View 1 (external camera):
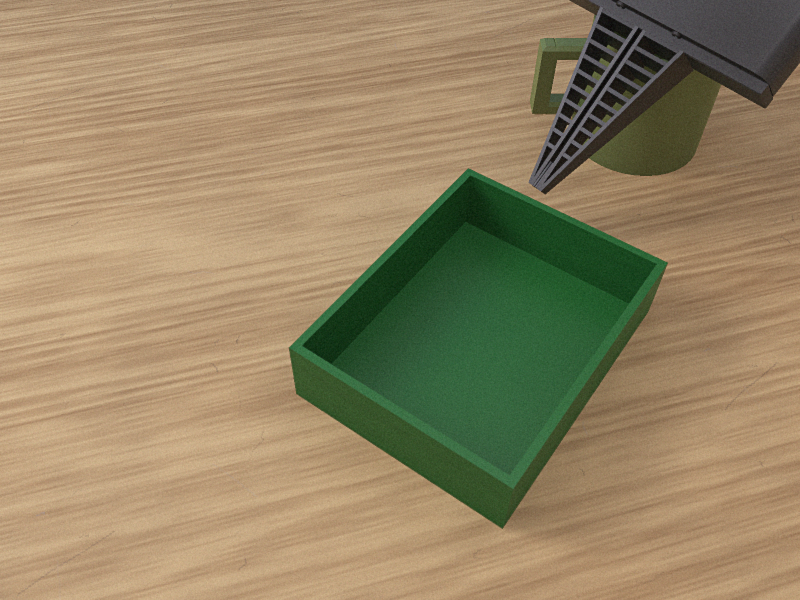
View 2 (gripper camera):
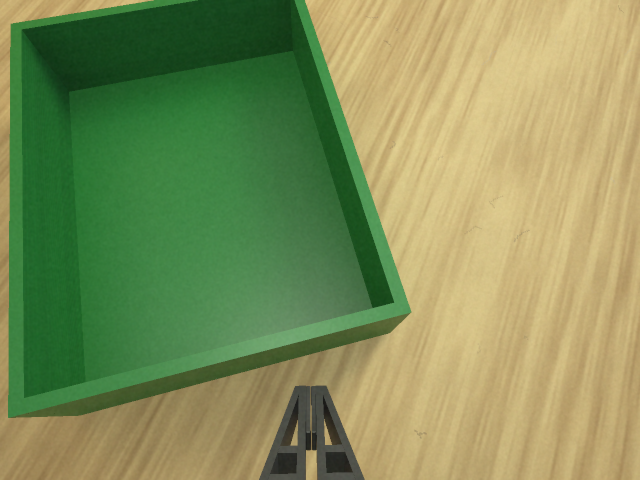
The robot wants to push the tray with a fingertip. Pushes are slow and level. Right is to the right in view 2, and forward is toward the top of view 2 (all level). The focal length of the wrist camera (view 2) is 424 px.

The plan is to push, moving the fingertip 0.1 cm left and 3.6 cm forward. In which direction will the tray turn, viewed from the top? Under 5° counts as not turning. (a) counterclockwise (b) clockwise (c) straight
a
